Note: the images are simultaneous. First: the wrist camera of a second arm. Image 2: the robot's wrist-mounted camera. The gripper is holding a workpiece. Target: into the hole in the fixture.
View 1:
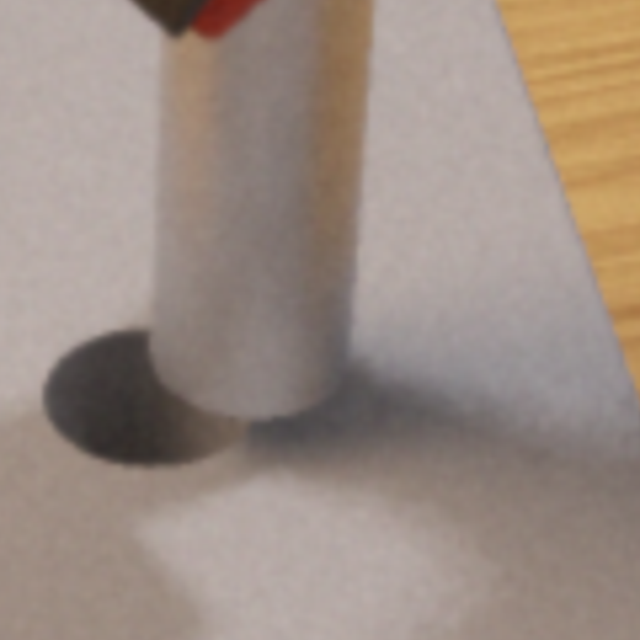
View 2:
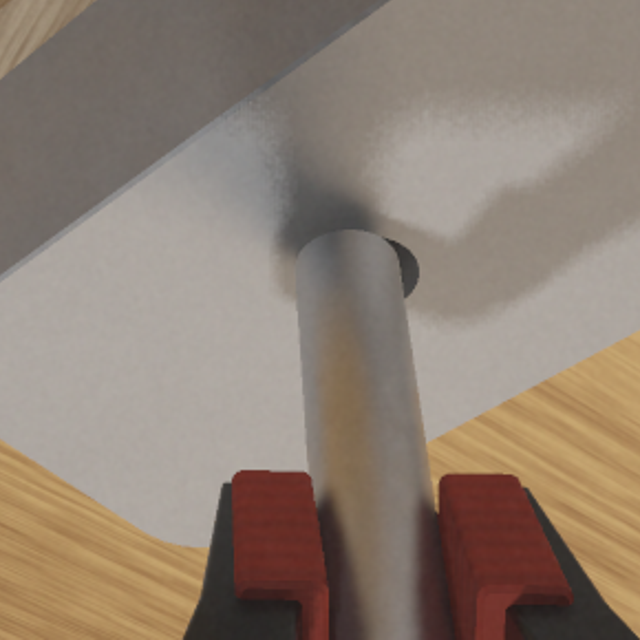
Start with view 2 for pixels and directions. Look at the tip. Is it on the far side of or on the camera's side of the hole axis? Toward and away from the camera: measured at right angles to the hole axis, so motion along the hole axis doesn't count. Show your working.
View 2: tip at (346, 263), hole at (364, 275)
View 1: tip at (250, 361), hole at (150, 396)
Let g be the gap along the axis, d the offset away from view 2's camera, and s the offset to the right in view 2
s ≈ -2.0 mm
In view 2 it looks -1.6 mm out along the axis: 0.71 g + 0.71 d + 0.01 s = -1.6
In view 1 it looks 6.1 mm across the axis (right is positive): -0.91 d - 0.42 s = 6.1
Solving: g = 3.6 mm, d = -5.8 mm
Final answer: camera's side

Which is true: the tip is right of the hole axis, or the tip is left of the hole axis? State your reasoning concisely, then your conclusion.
Tip at (346, 263), hole at (364, 275)
Gap along the axis ≈ 3.5 mm
Pushed straight in, it lands at (344, 243)
Its miss has a component of 16.8 px left
Scale that way ≈ 8.33 px/mm
Offset = 16.8 / 8.33 = 2.0 mm
Final answer: left
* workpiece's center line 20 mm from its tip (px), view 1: (263, 98)
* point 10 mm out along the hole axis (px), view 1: (152, 270)
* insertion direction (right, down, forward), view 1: [-0.03, 0.73, 0.69]
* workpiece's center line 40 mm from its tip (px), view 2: (377, 554)
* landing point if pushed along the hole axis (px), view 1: (248, 404)

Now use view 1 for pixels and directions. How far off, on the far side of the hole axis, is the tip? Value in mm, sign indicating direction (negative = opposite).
-0.5

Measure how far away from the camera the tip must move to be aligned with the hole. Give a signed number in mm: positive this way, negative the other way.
0.5

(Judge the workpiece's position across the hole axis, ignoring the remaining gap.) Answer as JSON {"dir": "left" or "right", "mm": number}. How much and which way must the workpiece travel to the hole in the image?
{"dir": "left", "mm": 6.1}
